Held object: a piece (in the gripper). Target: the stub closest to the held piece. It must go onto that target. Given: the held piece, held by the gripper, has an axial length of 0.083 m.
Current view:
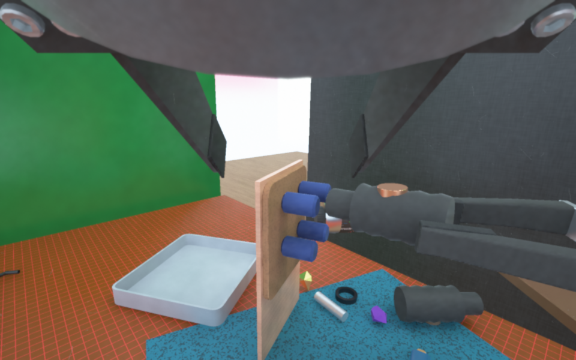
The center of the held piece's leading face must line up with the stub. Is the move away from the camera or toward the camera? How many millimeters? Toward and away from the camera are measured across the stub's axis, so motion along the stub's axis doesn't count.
Unclear from this view: somewhere between 3 mm toward and 11 mm away. I'd look again from closer, or from another side.

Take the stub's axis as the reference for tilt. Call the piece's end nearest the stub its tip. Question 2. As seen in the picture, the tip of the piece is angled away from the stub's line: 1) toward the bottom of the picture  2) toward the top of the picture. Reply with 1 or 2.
2

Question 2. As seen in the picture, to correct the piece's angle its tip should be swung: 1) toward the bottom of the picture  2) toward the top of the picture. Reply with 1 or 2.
1

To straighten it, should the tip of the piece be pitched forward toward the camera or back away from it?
The tip should be pitched forward toward the camera.

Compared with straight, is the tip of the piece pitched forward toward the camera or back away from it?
The tip is pitched back away from the camera.

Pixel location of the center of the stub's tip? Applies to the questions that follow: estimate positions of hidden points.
(317, 206)

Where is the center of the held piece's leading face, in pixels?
(332, 202)

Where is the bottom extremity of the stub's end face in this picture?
(316, 215)

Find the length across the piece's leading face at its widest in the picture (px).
29 px

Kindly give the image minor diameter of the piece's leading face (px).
14 px

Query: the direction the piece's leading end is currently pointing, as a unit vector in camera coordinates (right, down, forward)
[-0.78, -0.12, 0.61]

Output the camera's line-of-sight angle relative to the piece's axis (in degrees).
62°

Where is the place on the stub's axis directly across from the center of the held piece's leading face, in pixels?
(331, 209)

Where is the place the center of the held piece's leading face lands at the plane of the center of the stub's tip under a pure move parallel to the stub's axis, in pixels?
(318, 200)

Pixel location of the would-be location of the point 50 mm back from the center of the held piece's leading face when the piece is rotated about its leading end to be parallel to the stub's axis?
(398, 211)
